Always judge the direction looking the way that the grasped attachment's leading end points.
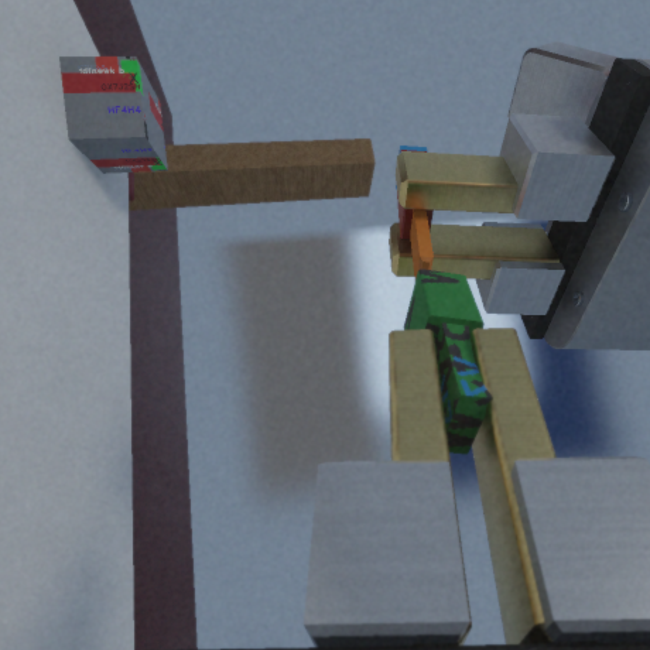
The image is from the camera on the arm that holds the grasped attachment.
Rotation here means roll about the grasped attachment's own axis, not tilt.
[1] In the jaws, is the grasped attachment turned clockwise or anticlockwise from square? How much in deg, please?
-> Clockwise, 11 degrees

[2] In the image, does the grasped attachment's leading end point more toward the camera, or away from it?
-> Away
